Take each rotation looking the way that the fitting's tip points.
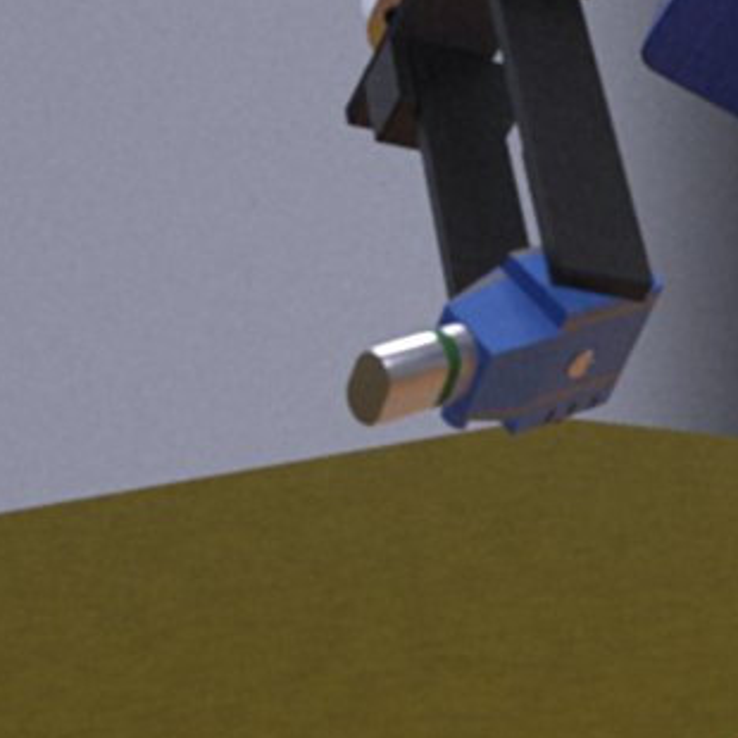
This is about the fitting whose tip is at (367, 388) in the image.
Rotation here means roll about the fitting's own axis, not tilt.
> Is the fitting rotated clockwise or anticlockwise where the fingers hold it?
clockwise
